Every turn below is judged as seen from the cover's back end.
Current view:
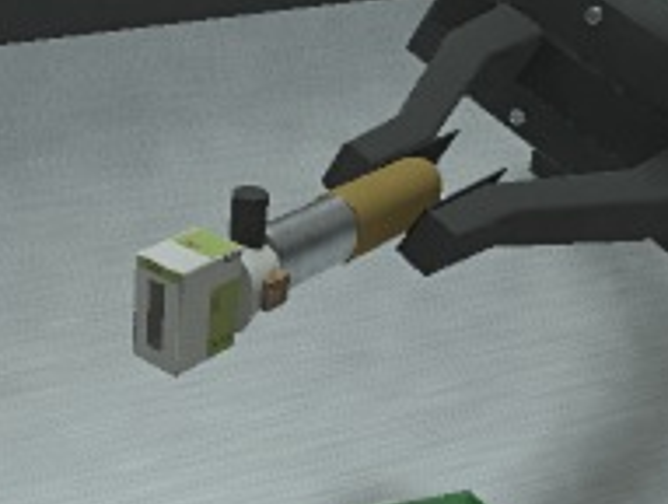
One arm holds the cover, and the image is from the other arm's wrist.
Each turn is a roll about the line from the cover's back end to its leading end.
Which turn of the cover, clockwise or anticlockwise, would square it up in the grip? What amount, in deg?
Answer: anticlockwise, 24°
